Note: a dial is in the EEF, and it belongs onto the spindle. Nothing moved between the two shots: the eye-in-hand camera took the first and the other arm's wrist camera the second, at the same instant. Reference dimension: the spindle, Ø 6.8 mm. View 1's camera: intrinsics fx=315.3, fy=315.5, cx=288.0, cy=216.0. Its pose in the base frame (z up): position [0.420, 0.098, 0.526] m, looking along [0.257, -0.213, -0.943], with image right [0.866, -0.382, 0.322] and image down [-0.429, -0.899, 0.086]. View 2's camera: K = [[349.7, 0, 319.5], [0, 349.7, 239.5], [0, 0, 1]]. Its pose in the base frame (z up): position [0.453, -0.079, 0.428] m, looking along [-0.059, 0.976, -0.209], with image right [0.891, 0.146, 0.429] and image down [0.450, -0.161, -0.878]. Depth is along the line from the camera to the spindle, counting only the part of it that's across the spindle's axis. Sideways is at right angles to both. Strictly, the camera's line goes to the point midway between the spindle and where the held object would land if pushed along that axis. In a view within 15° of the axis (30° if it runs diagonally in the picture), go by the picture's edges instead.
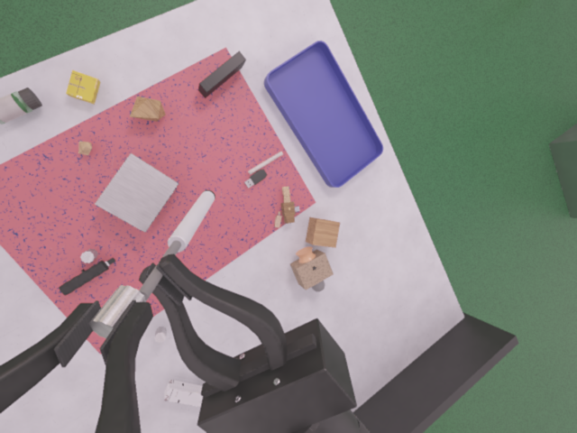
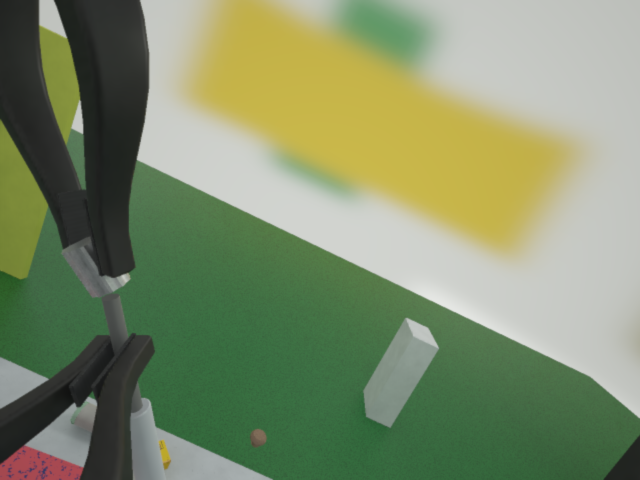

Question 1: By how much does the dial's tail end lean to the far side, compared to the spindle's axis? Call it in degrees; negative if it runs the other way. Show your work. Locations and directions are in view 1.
If it were straight, the dial would be seen about 45° from end-on
It's seen about 63° from end-on
Its tail end leans 63 - 45 = 18° to the far side, so its leading end points to the near side
So: 18
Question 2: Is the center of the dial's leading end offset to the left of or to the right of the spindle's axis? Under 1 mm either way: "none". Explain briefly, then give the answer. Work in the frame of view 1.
Leading end at (131,295), spindle at (142,296)
Gap along the axis ≈ 2.8 mm
Pushed straight on, it lands at (133,292)
Its miss has a component of 9.4 px left
Scale that way ≈ 1.86 px/mm
Offset = 9.4 / 1.86 = 5.1 mm
So: Left
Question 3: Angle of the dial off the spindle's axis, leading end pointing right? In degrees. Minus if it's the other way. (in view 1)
2
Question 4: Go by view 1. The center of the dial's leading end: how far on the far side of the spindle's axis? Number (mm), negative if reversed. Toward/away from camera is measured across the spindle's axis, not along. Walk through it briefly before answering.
View 1: leading end at (131,295), spindle at (142,296)
View 2: leading end at (111,286), spindle at (110,297)
Let g be the gap along the axis, d the offset away from view 1's camera, and s the offset to the right in view 1
s ≈ -5.1 mm
In view 1 it looks 1.7 mm out along the axis: 0.69 g + 0.72 d + 0.01 s = 1.7
In view 2 it looks 1.2 mm across the axis (right is positive): -0.98 d - 0.21 s = 1.2
Solving: g = 2.7 mm, d = -0.1 mm
So: -0.1
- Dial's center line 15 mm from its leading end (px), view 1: (114,318)
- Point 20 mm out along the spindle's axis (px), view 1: (125,322)
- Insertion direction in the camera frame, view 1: [0.00, -0.40, 0.91]
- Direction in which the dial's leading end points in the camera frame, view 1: [0.21, -0.60, 0.78]
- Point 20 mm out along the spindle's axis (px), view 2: (101,253)
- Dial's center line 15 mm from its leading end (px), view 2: (92,257)
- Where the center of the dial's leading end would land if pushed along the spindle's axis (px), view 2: (112,291)
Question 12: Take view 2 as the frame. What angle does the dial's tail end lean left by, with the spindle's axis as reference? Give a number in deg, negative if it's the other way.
17
